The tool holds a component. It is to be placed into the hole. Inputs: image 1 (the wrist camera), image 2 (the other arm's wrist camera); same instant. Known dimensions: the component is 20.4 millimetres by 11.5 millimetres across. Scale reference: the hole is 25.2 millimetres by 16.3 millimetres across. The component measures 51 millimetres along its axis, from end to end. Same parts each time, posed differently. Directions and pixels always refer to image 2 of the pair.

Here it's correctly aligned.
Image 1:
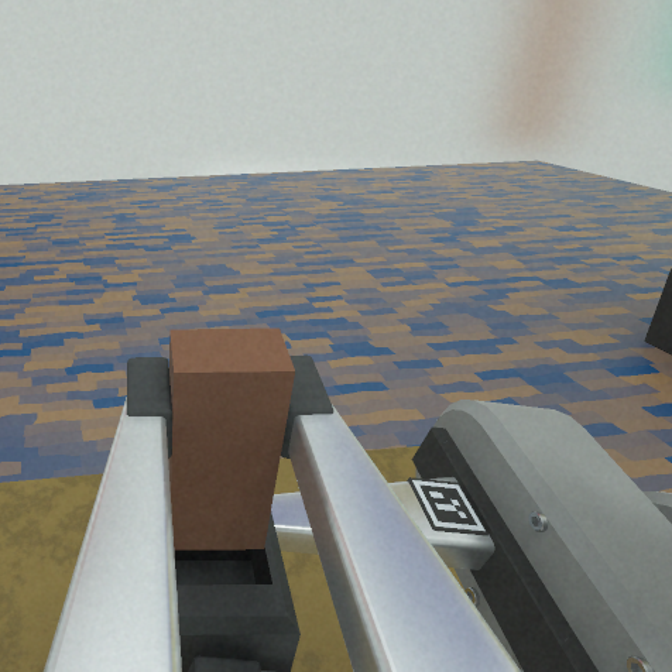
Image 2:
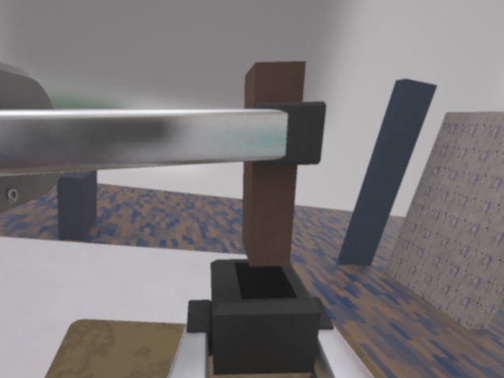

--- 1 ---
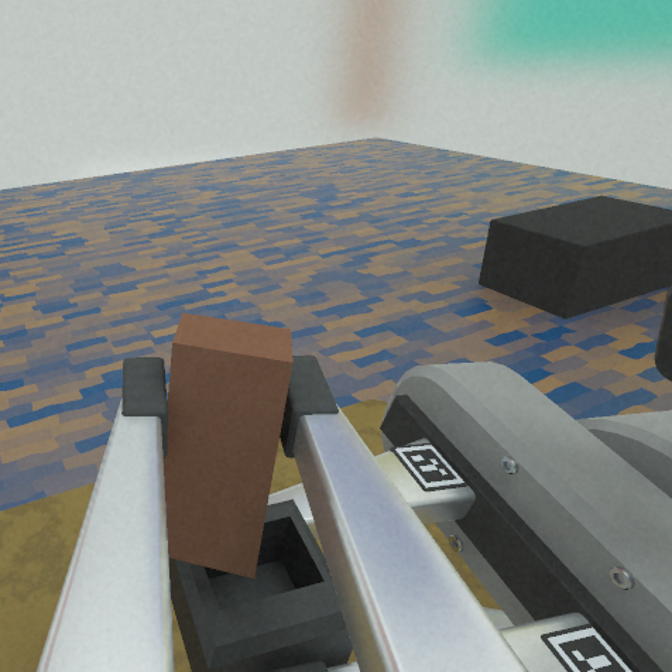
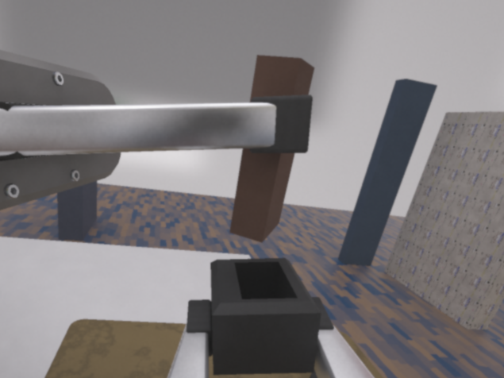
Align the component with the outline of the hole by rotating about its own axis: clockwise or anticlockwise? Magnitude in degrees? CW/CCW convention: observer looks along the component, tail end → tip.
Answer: Anticlockwise, 27°
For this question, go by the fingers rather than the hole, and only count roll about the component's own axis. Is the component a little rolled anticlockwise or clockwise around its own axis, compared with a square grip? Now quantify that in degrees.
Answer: Clockwise, 13°
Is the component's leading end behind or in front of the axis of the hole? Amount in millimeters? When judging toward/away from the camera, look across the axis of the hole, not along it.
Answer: Behind, 13.0 mm
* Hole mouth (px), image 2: [262, 278]
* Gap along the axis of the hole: 13.0 mm

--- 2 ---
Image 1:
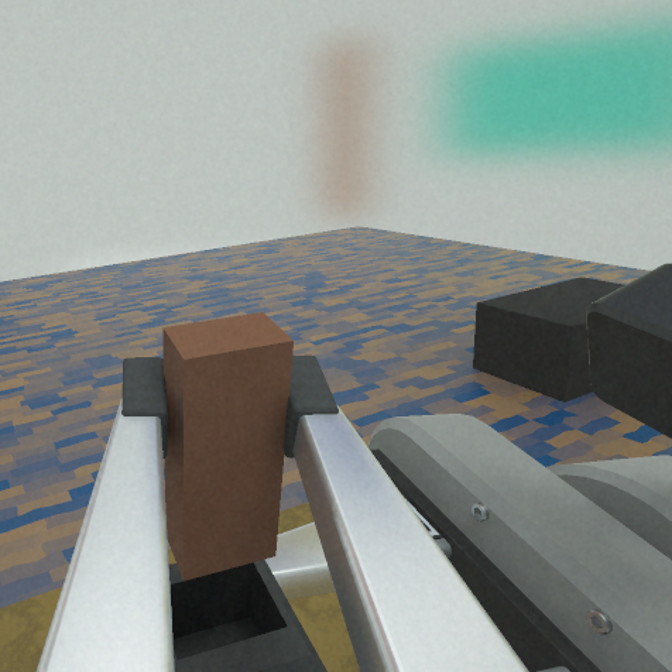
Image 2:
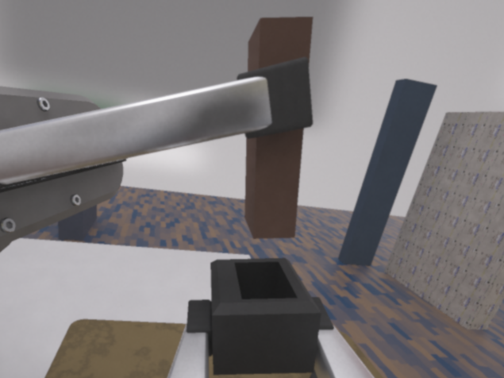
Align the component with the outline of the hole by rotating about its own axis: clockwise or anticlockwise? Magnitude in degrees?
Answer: 0°
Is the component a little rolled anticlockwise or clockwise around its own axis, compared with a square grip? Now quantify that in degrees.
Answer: Anticlockwise, 15°
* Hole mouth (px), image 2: [262, 278]
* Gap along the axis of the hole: 17.8 mm
